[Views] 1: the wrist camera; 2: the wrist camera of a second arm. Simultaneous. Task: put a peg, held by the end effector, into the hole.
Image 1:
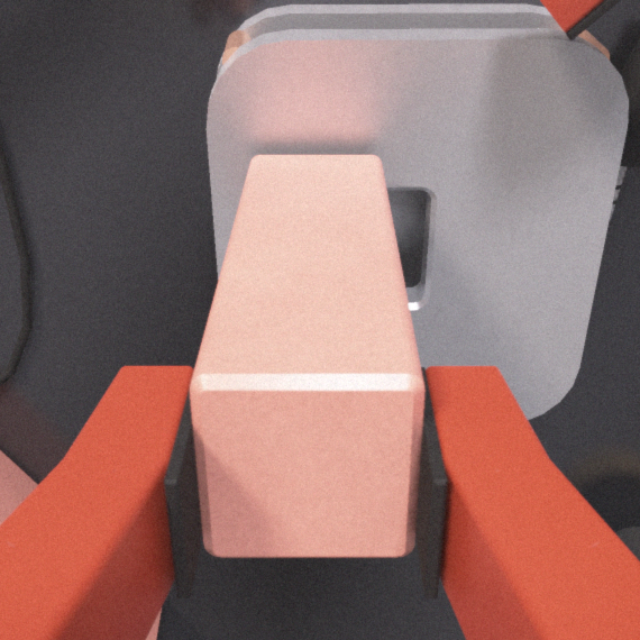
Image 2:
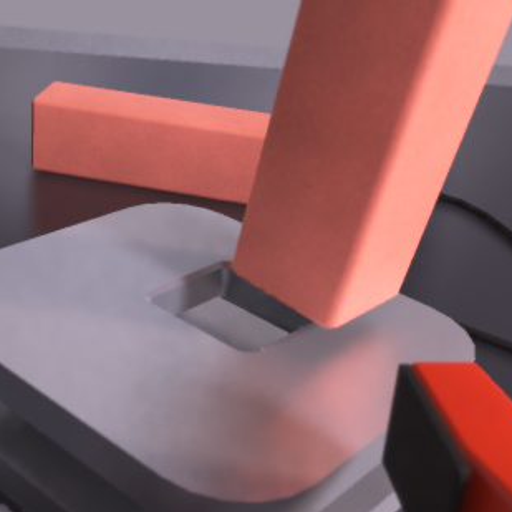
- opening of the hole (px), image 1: [366, 251]
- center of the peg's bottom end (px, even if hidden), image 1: [316, 216]
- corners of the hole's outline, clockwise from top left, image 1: [303, 192], [432, 191], [424, 305], [305, 306]
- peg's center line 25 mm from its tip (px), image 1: [314, 266]
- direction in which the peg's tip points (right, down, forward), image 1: [0.00, -0.51, 0.86]
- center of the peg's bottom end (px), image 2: [313, 284]
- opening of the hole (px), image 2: [237, 302]
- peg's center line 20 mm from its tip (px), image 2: [346, 185]
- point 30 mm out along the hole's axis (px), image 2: [264, 146]
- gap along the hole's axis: 4.7 mm
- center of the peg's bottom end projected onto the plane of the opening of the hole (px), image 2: [308, 306]
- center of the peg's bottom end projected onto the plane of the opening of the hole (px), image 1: [316, 206]
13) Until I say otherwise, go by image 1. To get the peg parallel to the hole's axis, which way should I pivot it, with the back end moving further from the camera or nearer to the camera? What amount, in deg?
5 degrees further
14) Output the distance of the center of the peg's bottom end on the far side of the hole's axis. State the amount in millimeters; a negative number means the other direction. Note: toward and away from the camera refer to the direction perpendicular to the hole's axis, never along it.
-10.4
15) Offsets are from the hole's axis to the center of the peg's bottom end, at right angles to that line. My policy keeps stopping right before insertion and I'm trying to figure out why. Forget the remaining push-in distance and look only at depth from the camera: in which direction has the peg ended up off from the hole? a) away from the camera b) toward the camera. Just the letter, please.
b
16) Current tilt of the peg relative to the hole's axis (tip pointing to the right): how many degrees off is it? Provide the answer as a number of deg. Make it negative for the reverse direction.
+1
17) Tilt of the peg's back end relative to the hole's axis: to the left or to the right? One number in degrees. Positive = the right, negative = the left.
-1
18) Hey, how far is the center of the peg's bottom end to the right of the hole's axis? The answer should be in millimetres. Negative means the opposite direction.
-9.1
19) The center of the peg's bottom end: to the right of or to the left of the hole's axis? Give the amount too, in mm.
9.1 mm left
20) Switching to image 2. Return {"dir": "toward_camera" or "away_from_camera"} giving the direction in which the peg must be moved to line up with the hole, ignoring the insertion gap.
{"dir": "toward_camera"}
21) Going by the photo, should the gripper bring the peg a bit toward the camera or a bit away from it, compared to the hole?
A bit toward the camera, 3.5 mm.
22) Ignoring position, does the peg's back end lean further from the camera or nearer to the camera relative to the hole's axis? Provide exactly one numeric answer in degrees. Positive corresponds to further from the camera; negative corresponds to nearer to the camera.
-2
